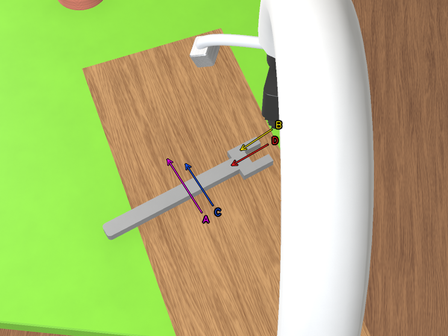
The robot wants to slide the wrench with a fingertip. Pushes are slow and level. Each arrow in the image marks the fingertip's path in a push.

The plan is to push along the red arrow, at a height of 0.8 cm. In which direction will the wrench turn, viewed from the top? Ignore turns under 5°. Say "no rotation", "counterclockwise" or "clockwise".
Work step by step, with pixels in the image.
The push goes from [267, 144] to [232, 165].
In the image, it goes mostly left.
The center of mass is at [194, 186].
The push's line passes through the center of mass.
Pushing left, through the center of mass, slides it with almost no turn.
Answer: no rotation
